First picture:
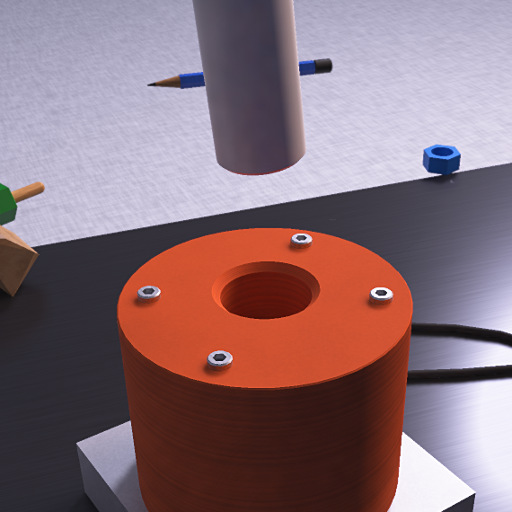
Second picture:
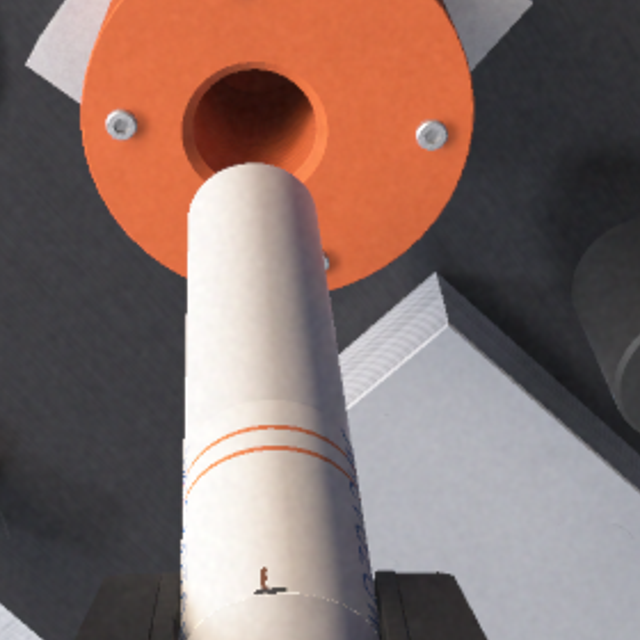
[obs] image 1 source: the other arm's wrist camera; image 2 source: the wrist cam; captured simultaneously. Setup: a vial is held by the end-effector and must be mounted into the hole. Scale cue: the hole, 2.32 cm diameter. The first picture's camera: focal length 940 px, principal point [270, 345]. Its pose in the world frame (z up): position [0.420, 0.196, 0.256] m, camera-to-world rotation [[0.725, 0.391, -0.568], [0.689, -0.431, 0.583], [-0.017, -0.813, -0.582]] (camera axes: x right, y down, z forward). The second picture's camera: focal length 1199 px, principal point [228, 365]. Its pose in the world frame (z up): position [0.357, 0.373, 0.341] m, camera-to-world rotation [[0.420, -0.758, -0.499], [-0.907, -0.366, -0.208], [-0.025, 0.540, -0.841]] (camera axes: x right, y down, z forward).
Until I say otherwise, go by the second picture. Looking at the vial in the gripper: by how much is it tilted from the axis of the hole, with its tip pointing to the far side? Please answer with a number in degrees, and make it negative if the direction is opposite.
-4
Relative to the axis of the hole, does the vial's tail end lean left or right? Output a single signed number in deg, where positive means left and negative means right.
-2
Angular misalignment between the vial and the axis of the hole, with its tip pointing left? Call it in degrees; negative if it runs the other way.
2
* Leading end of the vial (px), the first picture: [261, 156]
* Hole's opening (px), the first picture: [265, 288]
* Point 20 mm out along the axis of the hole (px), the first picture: [264, 217]
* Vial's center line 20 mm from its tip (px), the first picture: [251, 71]
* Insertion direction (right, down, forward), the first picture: [0.02, 0.81, 0.58]
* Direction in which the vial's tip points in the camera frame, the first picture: [0.11, 0.80, 0.59]
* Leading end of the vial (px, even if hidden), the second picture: [252, 217]
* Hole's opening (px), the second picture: [254, 133]
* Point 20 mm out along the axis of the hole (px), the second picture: [253, 177]
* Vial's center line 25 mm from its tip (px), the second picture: [258, 305]
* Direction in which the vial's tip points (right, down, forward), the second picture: [-0.02, -0.60, 0.80]
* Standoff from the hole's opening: 35.4 mm
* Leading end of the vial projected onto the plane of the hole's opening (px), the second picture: [254, 134]
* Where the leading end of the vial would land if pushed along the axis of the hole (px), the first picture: [264, 288]
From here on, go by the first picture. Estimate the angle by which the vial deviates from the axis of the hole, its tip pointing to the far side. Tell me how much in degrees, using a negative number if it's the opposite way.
1
